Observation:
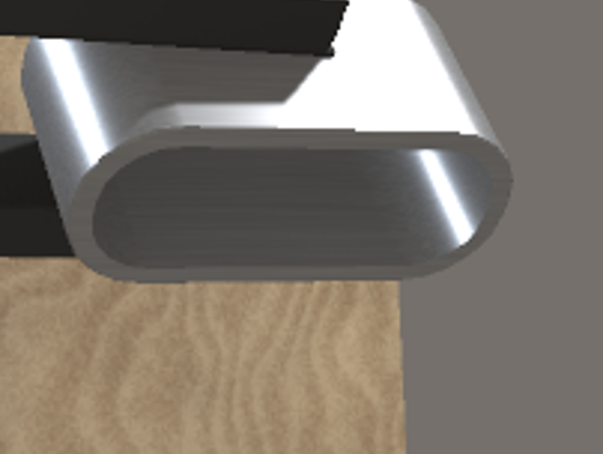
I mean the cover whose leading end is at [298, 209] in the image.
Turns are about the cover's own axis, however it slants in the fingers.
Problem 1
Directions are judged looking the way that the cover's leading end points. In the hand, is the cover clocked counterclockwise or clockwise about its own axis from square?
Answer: Clockwise

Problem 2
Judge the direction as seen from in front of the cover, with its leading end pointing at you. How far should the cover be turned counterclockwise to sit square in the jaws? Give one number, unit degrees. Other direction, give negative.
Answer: -2
